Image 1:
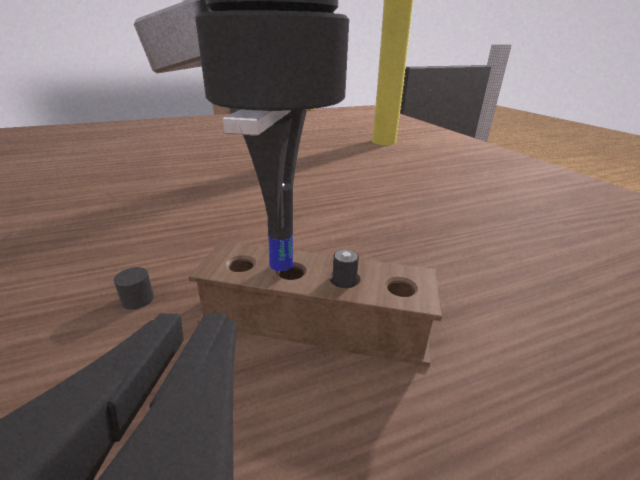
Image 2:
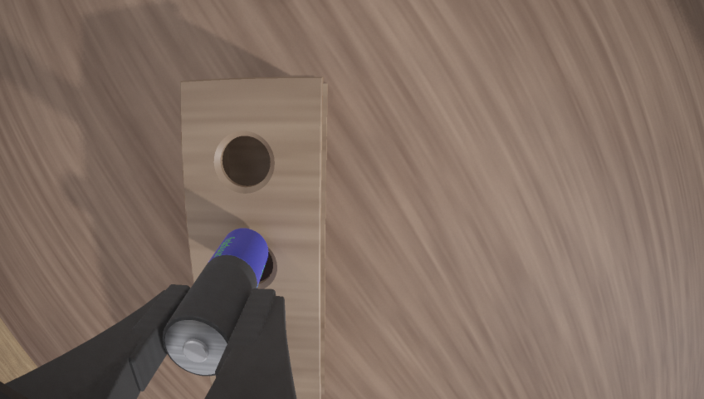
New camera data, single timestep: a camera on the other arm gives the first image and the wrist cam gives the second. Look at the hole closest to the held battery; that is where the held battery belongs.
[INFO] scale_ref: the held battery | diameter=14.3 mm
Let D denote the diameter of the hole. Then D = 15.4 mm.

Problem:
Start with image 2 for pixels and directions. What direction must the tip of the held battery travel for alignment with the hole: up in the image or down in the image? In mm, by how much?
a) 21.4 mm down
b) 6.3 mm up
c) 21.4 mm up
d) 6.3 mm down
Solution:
d

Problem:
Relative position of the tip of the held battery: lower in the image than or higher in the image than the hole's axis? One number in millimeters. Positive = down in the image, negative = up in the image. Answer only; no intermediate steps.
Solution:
-6.3

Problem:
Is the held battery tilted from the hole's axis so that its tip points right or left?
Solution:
left

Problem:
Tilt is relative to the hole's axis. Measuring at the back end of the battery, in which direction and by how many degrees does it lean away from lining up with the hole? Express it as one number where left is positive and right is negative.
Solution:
-3°

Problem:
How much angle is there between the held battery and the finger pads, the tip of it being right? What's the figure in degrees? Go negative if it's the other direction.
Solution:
-3
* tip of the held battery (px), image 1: x=281, y=265
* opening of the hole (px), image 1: x=291, y=270
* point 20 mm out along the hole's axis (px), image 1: x=290, y=242
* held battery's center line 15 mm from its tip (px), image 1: x=280, y=243
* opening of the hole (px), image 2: x=248, y=265
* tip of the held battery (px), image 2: x=245, y=250
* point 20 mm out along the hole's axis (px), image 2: x=231, y=295
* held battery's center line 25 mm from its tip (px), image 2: x=225, y=288
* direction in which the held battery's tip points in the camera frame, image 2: [-0.05, -0.26, 0.97]
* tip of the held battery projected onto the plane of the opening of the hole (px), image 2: x=247, y=246
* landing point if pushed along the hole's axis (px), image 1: x=281, y=269

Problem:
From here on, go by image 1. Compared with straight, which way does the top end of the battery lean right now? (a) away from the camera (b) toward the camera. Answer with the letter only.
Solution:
a

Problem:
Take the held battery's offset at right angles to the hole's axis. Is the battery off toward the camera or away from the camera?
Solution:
away from the camera

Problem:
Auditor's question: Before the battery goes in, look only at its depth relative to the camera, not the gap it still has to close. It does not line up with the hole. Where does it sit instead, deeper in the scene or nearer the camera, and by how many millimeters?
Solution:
Deeper in the scene, 2.0 mm
